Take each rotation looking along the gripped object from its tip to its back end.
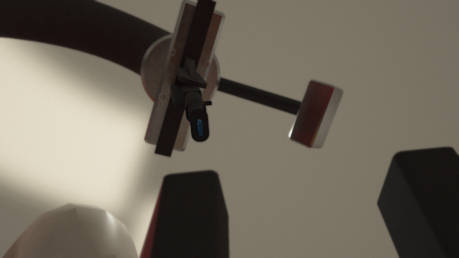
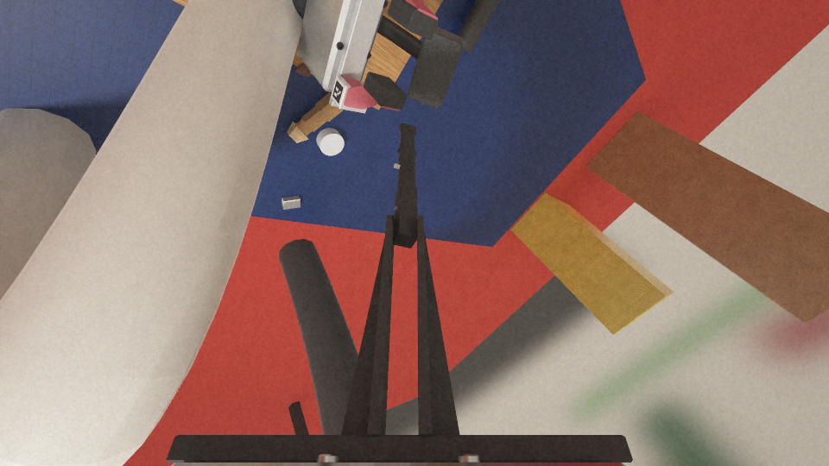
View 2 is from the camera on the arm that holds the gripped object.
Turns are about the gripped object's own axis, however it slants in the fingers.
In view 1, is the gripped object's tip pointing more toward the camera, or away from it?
toward

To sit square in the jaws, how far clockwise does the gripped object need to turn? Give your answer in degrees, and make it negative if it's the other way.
22
